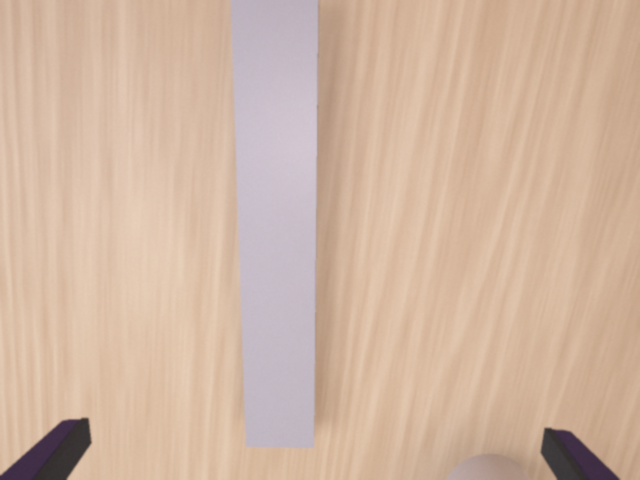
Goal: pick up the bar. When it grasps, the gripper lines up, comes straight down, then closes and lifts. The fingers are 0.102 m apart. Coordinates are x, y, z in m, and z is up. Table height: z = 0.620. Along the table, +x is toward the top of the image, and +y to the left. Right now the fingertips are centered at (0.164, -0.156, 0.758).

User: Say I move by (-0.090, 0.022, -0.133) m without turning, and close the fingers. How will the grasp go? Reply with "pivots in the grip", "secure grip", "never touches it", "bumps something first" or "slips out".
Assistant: secure grip

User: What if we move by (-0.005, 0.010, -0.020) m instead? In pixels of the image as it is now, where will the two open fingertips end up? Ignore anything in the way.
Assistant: (91, 397) and (470, 405)

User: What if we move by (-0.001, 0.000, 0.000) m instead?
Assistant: (91, 434) and (541, 443)

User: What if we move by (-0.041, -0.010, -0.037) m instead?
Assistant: (190, 465) and (507, 472)

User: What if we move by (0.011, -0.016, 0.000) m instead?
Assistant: (156, 388) and (618, 398)

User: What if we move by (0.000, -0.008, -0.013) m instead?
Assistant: (145, 397) and (550, 406)

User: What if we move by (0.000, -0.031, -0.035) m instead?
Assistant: (251, 354) and (597, 362)
